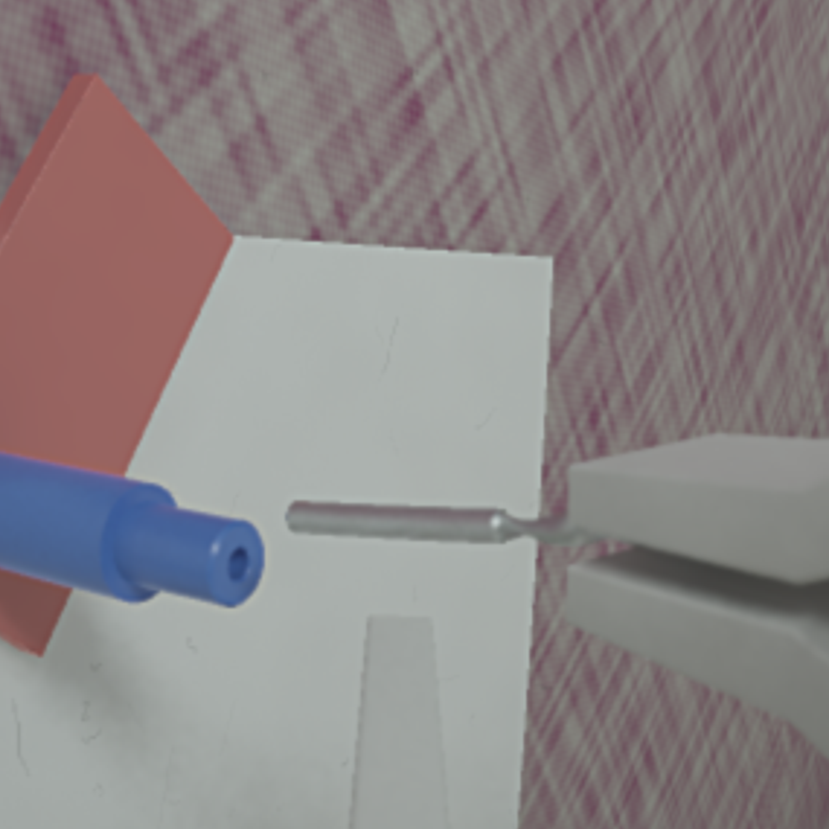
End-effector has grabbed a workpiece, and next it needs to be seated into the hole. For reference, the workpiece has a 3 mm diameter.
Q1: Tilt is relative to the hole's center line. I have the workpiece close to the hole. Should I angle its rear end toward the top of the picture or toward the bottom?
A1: Bottom
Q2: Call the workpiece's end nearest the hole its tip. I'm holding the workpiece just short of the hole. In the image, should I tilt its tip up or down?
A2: Up
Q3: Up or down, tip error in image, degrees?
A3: Down 5°
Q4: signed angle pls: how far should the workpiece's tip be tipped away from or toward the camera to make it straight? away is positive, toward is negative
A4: -2°
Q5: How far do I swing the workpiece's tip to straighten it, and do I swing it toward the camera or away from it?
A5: 2°, toward the camera
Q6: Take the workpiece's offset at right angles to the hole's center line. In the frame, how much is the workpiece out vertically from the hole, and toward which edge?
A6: 5.5 mm, toward the top edge
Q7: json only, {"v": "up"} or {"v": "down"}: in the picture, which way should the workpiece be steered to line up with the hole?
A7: {"v": "down"}
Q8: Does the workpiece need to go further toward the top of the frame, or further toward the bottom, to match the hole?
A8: Further toward the bottom
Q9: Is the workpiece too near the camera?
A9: Yes
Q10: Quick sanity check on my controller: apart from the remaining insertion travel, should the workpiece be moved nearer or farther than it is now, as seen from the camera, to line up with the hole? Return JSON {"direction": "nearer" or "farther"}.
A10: {"direction": "farther"}
